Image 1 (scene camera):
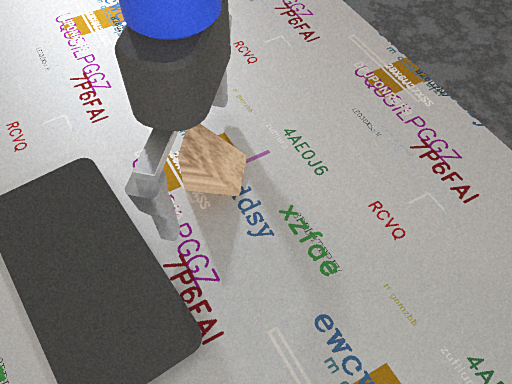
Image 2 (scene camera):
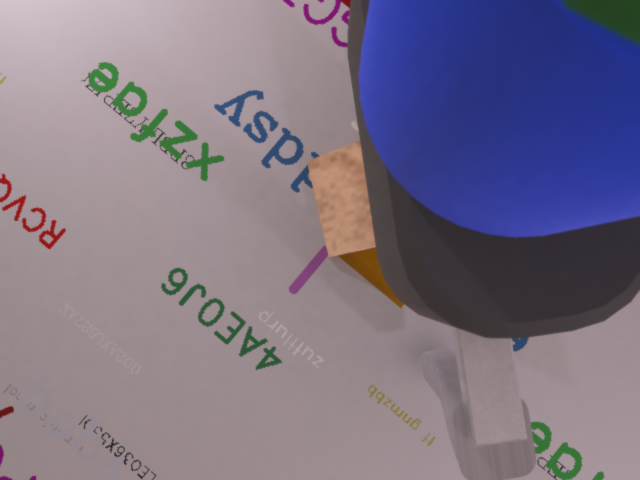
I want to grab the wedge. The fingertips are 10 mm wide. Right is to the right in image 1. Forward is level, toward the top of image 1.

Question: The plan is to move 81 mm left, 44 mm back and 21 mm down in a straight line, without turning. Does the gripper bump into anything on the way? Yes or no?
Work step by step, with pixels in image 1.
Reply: Path of the gripper's tip: (197, 161) to (66, 237)
Height above the table: 10 mm to -10 mm
After 9 mm, a finger hits the phone at (147, 245).
Answer: Yes
